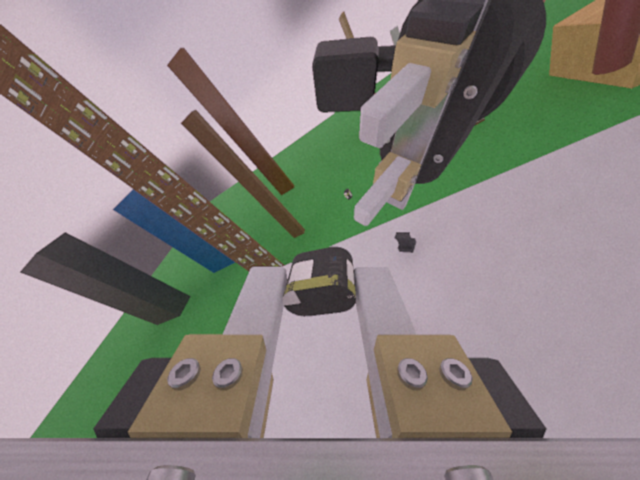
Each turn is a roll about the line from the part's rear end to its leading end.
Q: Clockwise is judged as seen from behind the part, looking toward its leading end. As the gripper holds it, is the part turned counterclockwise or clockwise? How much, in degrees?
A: 18 deg counterclockwise
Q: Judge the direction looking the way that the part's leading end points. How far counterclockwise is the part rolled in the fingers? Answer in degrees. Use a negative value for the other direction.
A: 18
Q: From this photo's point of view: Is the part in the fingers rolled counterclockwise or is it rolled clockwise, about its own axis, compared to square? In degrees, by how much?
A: 18 deg counterclockwise
